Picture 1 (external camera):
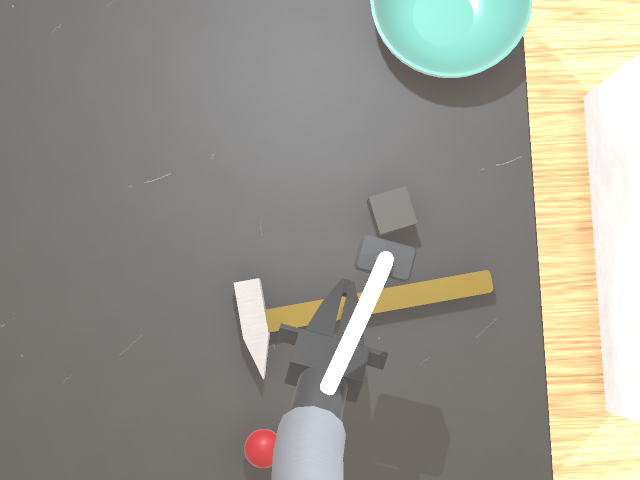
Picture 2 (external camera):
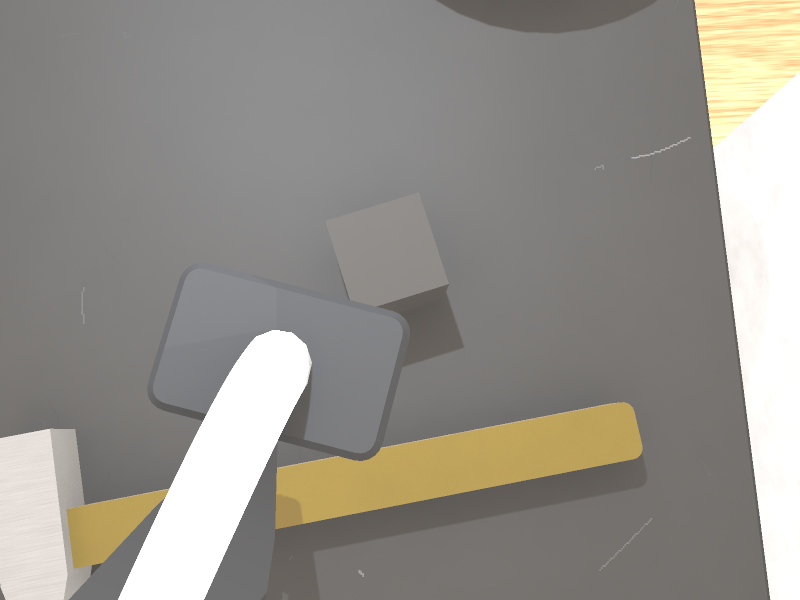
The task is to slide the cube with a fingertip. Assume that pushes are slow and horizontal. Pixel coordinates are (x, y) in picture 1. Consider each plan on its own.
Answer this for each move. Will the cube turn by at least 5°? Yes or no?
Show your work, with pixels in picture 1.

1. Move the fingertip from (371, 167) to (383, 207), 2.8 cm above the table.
Center of mass: (391, 212)
Looking along the push, its line passes 0.7 cm right of the center of mass.
Pushing on the right turns it counterclockwise.
Answer: Yes

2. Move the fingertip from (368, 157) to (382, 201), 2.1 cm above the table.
Center of mass: (391, 212)
Looking along the push, its line passes 0.6 cm right of the center of mass.
Pushing on the right turns it counterclockwise.
Answer: Yes
